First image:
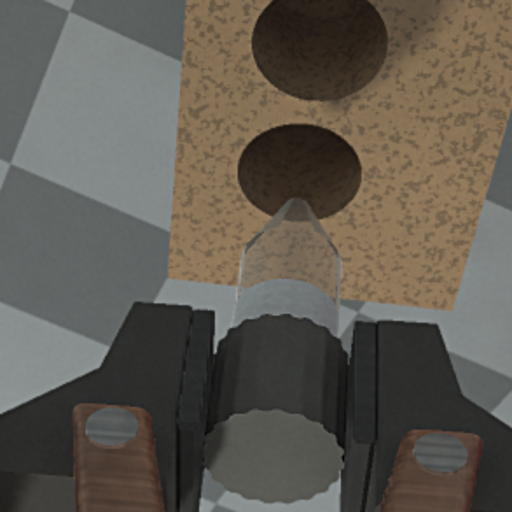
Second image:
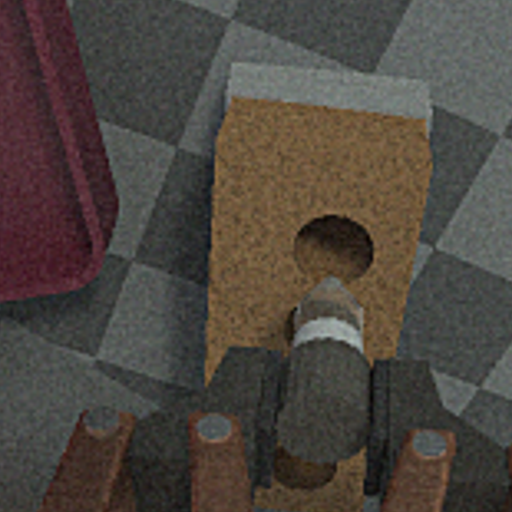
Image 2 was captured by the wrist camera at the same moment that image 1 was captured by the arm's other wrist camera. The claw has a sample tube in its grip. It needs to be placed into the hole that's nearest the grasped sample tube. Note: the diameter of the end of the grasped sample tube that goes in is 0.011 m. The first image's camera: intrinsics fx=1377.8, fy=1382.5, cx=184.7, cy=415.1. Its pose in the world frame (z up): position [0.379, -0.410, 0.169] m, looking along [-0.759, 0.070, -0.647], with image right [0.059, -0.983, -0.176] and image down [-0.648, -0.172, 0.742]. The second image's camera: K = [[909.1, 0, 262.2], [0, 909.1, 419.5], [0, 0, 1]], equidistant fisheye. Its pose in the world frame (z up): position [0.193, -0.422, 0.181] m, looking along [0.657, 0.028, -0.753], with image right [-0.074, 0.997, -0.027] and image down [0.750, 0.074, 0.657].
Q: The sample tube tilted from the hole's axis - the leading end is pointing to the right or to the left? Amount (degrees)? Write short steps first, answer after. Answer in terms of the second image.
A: Leading end at [330, 282]
30 mm back along its center line: [324, 395]
If it were straight, that would be at [322, 391]
The difference has a component of 2.8 px to the right
At about 6.79 px/mm, that's 2.8 / 6.79 = 0.4 mm
Its rear end leans asin(0.4 / 30) = 1° that way, so its leading end points to the left
Answer: 1° left

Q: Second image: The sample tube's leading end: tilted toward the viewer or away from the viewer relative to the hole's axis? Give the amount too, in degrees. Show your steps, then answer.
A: Leading end at [330, 282]
30 mm back along its center line: [324, 395]
If it were straight, that would be at [322, 391]
The difference has a component of 4.0 px away from the viewer
At about 5.28 px/mm, that's 4.0 / 5.28 = 0.8 mm
Its rear end leans asin(0.8 / 30) = 2° that way, so its leading end points toward the viewer
Answer: 2° toward
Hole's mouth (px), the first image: [299, 174]
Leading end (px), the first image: [296, 207]
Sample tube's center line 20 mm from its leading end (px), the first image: [284, 330]
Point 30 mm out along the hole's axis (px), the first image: [285, 359]
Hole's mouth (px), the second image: [333, 251]
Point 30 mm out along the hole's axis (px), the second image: [325, 349]
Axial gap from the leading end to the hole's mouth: 8.0 mm
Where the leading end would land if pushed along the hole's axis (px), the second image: [332, 259]
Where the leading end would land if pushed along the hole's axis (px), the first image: [300, 162]

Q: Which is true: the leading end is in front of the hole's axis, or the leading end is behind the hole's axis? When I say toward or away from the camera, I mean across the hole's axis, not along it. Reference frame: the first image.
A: In front

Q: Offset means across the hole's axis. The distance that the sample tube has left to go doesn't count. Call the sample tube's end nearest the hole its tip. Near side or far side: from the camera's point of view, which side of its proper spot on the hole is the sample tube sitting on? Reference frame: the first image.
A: Near side
